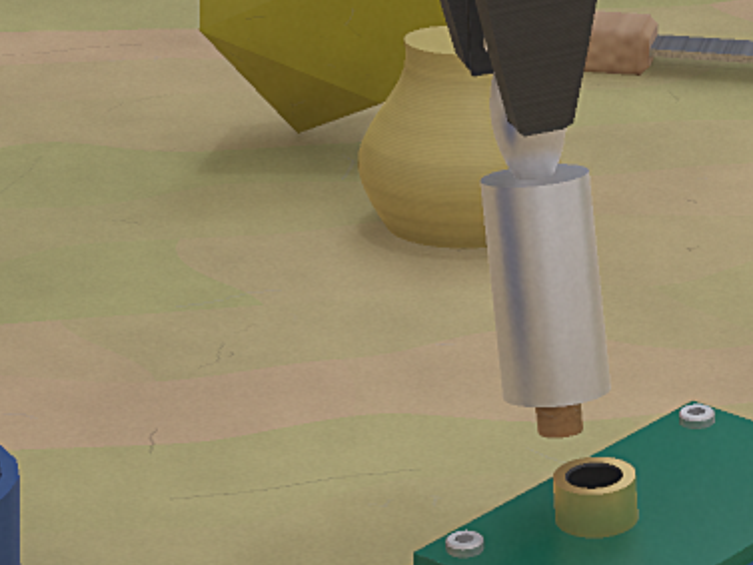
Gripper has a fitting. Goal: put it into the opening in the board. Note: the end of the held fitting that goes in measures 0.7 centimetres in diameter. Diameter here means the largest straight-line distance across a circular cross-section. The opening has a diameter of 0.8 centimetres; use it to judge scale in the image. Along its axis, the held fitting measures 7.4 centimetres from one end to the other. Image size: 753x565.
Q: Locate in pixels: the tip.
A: [560, 432]
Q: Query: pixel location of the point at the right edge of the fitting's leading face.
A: [583, 430]
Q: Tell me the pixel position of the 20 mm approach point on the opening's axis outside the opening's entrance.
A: [586, 353]
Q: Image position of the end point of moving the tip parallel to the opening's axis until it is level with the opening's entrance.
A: [561, 447]
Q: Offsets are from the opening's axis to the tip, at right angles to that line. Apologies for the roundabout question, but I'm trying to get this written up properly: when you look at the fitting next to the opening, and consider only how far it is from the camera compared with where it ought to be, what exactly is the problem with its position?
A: It's too far from the camera
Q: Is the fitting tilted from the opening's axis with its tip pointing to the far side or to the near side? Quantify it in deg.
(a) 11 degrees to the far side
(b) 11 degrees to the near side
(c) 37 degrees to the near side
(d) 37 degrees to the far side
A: b
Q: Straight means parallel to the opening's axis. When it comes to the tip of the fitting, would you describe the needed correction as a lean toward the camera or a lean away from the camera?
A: Away
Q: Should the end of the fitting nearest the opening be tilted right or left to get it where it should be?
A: left
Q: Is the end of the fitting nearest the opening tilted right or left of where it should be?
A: right
